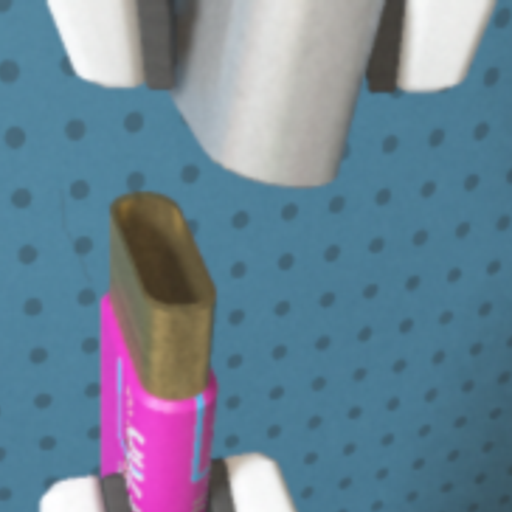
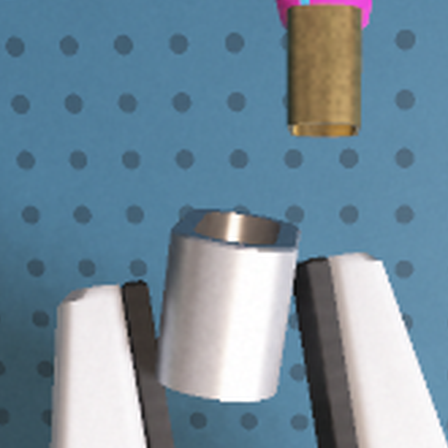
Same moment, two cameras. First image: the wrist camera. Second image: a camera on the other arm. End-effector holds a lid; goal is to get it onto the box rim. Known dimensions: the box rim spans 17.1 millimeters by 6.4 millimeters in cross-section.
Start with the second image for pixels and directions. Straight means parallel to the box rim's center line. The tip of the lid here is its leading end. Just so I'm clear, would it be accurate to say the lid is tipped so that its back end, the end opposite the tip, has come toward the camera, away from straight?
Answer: No
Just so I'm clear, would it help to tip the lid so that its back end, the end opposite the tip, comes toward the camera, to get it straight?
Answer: Yes
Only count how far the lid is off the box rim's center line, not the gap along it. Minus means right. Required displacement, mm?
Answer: -7.9 mm
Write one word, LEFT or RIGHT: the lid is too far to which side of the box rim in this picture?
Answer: LEFT
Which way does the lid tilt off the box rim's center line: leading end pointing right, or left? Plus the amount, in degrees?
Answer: 9° right
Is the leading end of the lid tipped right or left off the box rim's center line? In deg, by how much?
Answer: 9° right
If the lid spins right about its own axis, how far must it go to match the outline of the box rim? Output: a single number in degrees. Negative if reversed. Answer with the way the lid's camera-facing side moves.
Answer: 0
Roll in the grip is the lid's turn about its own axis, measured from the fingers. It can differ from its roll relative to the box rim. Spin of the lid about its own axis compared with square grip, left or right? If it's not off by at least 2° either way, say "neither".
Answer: Left
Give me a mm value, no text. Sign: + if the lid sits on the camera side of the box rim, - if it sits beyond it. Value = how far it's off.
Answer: -3.9
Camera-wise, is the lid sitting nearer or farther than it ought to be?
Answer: farther
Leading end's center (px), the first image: (248, 126)
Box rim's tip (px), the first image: (162, 249)
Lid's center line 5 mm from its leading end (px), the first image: (260, 64)
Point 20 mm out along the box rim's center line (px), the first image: (172, 14)
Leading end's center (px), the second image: (239, 227)
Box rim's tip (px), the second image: (324, 131)
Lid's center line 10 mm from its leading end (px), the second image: (226, 328)
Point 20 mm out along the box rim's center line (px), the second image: (324, 349)
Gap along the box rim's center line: 8.7 mm
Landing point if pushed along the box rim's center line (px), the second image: (238, 133)
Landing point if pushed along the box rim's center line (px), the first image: (238, 217)
